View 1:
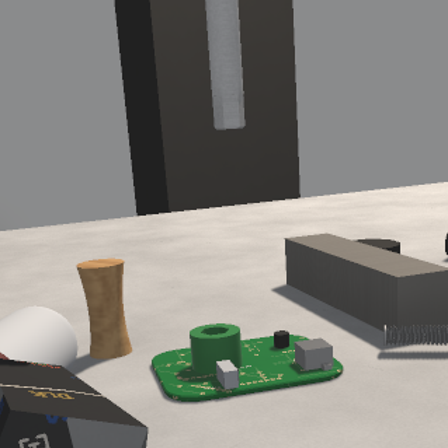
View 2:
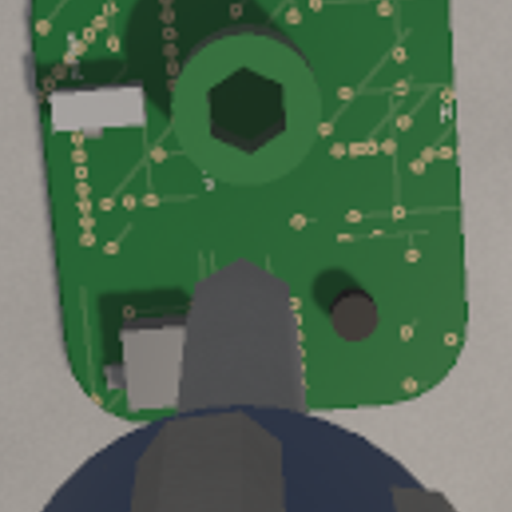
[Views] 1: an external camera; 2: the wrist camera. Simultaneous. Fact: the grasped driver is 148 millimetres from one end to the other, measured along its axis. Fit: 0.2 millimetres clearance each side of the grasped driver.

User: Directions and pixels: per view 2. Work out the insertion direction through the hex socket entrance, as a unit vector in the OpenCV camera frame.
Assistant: [0.00, -0.29, 0.96]
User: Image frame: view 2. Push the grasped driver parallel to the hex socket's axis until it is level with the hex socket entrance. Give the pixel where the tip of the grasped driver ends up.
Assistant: (241, 194)
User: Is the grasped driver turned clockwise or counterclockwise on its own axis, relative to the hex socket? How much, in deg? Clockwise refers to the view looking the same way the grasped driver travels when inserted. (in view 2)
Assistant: clockwise, 4.9°
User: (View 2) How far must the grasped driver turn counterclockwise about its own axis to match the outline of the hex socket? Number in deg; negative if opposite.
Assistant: +4.9
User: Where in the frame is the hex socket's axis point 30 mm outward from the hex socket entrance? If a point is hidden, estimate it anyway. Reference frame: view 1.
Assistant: (208, 244)
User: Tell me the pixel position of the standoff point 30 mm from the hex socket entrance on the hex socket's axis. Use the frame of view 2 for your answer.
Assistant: (247, 146)
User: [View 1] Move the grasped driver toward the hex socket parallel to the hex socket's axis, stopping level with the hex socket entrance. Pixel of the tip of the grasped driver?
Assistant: (242, 328)
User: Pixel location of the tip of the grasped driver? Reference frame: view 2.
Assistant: (241, 309)
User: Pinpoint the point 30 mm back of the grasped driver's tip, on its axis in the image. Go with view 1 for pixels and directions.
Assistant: (223, 26)
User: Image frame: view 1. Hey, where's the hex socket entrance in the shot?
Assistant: (214, 330)
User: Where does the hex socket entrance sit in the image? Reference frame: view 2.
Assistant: (246, 110)
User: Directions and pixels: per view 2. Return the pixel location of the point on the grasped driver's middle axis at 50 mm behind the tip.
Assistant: (241, 456)
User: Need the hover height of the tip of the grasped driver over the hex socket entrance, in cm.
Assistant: 6.63 cm
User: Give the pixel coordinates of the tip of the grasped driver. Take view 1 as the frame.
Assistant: (230, 128)
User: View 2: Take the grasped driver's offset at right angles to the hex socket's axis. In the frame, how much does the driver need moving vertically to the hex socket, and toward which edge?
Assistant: 9.7 mm, toward the top edge
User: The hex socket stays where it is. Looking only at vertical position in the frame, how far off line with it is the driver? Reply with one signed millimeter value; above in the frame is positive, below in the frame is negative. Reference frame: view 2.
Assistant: -9.7 mm
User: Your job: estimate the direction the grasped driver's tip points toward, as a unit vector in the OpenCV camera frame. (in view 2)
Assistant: [0.00, -0.29, 0.96]
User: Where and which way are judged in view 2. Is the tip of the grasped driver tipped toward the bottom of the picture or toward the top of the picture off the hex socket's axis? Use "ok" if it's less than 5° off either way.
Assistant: ok
